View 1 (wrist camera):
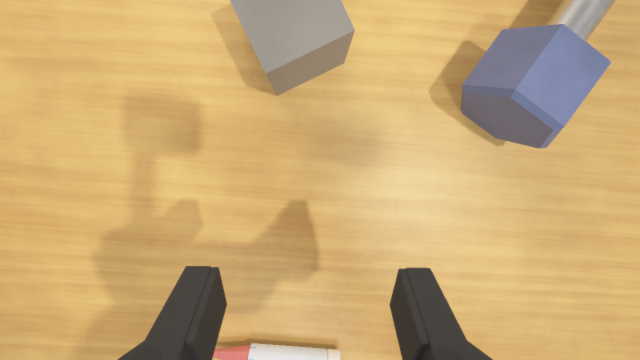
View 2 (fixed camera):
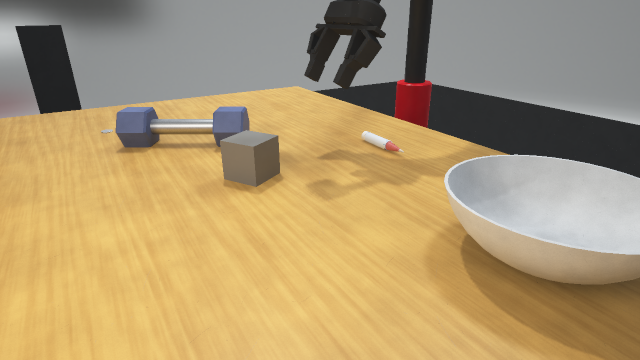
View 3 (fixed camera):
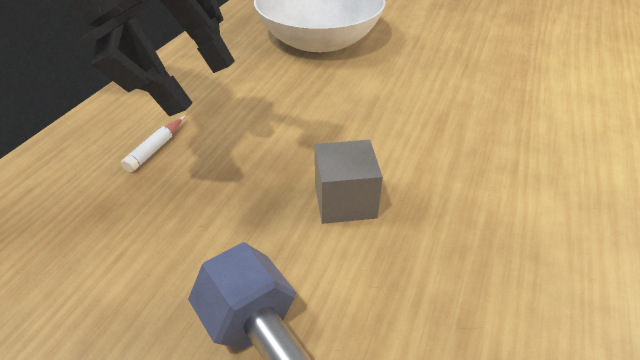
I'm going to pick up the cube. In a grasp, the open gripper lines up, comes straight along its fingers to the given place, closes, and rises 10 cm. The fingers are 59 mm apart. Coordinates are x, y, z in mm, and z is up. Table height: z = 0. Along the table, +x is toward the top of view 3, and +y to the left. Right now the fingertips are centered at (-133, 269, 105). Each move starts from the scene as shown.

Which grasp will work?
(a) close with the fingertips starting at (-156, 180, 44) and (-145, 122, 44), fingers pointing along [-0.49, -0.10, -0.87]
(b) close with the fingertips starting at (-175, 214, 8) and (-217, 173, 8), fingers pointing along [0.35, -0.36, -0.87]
(a)

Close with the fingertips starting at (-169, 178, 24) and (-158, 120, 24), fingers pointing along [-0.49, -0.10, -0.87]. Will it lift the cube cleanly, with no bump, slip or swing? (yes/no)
yes

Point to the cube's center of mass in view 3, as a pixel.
(346, 181)

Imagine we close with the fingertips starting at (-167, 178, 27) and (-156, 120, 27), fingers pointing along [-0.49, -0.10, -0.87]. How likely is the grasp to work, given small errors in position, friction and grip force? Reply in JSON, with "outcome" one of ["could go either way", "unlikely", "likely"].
{"outcome": "likely"}

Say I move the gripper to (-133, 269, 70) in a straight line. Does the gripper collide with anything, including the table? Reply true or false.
false

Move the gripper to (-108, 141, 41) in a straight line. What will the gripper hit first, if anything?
The cube
